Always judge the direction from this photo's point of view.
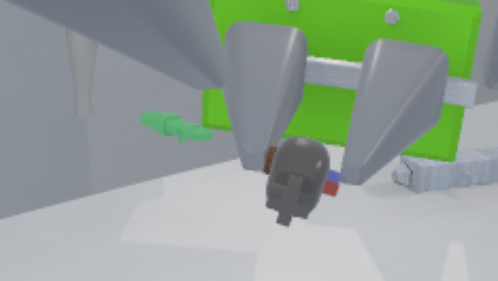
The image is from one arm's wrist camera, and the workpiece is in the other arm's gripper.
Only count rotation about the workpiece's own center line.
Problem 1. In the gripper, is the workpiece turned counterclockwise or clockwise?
Clockwise

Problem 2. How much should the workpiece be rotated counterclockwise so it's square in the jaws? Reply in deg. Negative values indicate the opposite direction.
10
